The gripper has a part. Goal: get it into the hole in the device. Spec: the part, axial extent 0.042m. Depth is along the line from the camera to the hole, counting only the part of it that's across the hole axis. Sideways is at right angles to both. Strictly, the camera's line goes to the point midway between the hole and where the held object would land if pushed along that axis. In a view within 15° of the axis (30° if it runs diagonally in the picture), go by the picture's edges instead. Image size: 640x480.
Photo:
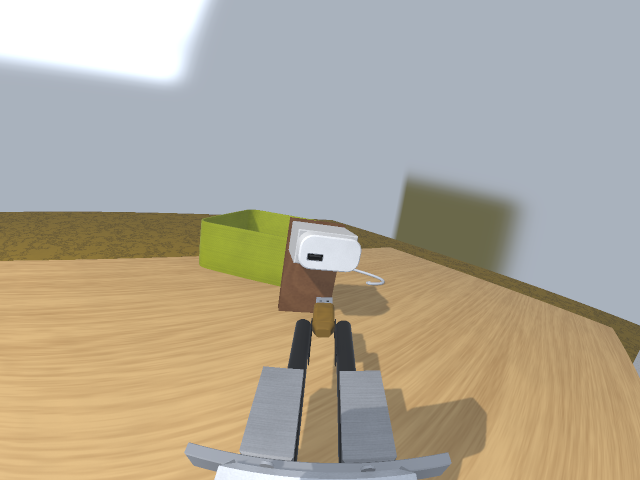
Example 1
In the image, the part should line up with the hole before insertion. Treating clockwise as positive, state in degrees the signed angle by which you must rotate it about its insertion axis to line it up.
+9°

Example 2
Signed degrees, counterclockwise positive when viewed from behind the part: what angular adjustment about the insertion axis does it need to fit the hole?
-9

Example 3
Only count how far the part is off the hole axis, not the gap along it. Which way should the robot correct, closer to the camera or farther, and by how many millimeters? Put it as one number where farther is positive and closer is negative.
-22.6 mm

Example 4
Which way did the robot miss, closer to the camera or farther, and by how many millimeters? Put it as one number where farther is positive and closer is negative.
+22.6 mm

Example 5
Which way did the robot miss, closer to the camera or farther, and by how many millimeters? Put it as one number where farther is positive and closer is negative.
+22.6 mm

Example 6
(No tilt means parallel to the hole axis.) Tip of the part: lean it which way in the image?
Left
